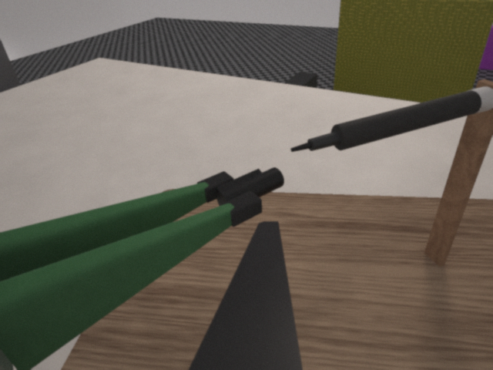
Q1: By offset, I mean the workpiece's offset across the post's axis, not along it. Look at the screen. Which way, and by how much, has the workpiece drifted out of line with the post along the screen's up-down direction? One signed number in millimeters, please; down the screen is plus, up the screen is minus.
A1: +9.9 mm
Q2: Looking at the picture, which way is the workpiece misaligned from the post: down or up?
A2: Down
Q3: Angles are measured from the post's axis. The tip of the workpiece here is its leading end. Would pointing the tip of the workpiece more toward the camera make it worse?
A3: No
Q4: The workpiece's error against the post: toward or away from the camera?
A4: Away
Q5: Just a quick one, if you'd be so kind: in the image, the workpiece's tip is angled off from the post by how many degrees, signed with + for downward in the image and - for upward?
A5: -7°
